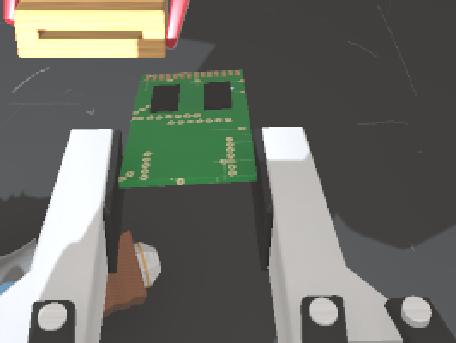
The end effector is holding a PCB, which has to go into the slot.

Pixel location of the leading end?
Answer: (192, 74)

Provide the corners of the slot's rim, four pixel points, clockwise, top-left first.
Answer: (37, 31), (142, 31), (142, 40), (38, 40)

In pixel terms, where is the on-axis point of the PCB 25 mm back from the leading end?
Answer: (190, 115)

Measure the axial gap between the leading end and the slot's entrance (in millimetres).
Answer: 8

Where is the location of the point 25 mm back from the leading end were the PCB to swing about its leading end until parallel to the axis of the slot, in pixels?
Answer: (191, 125)

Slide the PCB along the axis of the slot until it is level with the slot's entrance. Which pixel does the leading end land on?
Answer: (192, 60)

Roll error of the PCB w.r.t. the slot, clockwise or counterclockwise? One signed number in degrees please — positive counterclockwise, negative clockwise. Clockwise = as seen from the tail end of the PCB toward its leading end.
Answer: +4

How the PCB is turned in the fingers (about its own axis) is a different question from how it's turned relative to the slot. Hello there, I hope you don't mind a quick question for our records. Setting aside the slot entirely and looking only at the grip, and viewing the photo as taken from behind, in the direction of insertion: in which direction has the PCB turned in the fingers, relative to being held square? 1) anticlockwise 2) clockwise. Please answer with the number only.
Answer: 1

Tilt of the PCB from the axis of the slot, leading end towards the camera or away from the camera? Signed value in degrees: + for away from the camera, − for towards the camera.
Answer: +7

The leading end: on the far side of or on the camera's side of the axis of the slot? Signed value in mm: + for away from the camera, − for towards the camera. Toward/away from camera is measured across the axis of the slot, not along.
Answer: +4

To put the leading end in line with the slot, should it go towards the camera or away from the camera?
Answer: towards

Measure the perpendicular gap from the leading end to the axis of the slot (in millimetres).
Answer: 31
